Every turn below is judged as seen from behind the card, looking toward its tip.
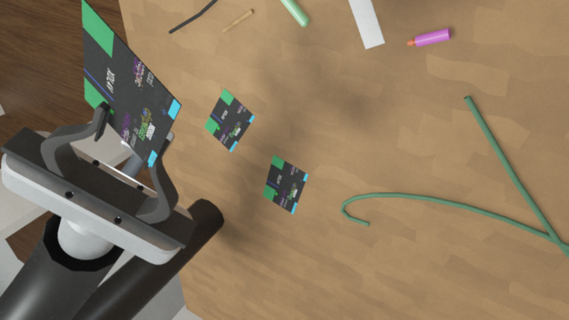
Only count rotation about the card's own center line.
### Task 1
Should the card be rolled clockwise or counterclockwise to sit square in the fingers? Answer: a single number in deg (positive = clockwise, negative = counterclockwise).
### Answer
17

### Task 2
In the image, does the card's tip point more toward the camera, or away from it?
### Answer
toward
